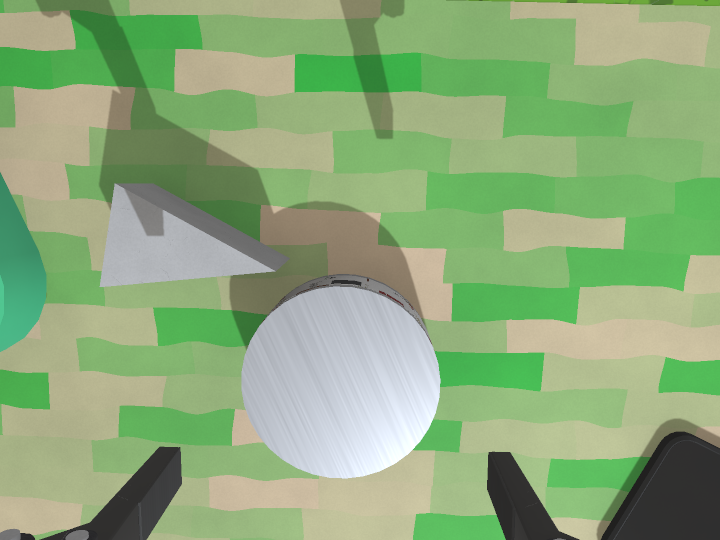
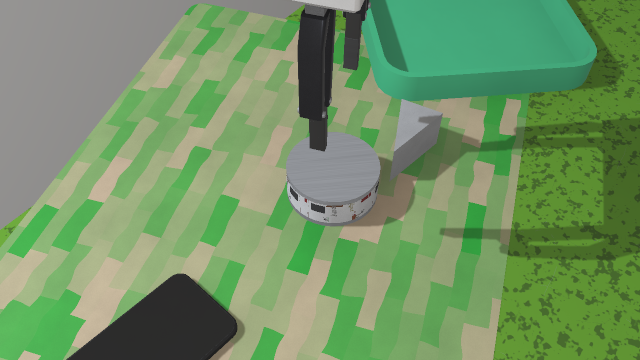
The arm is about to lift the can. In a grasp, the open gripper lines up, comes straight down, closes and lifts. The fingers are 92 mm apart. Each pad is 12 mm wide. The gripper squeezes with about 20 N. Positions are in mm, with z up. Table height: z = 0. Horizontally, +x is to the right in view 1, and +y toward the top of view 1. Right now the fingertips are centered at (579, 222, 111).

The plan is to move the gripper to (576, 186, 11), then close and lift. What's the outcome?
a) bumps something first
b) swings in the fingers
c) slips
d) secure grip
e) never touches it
c

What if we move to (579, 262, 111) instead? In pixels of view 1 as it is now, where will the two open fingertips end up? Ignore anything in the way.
(175, 336) and (491, 339)

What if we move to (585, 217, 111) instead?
(201, 480) and (507, 485)
